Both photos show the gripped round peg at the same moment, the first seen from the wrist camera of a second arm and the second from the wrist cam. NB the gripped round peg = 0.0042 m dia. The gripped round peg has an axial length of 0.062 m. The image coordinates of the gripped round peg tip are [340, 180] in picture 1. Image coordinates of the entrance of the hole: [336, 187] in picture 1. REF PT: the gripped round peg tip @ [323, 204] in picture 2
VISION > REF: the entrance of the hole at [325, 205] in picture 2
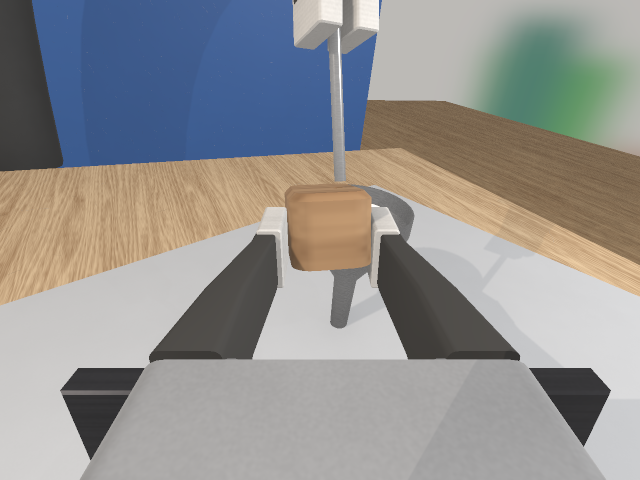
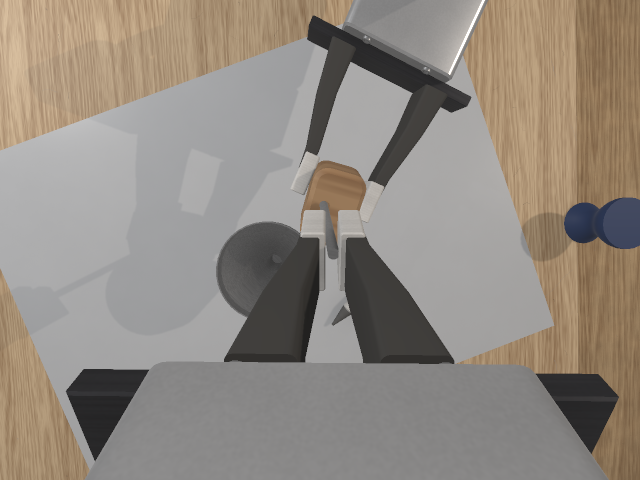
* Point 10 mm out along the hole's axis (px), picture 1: [336, 159]
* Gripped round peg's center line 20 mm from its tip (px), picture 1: [337, 123]
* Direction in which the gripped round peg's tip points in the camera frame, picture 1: [0.05, 0.97, 0.24]
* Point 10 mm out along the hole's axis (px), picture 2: [325, 211]
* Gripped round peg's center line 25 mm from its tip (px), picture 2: [326, 220]
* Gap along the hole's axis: 2.5 mm
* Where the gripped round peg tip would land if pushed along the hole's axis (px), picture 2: [323, 203]
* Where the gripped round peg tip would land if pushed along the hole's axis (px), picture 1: [340, 187]
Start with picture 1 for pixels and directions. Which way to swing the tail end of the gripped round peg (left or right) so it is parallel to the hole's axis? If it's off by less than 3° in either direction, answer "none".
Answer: none
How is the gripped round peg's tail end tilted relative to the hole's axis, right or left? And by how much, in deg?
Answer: 1° left
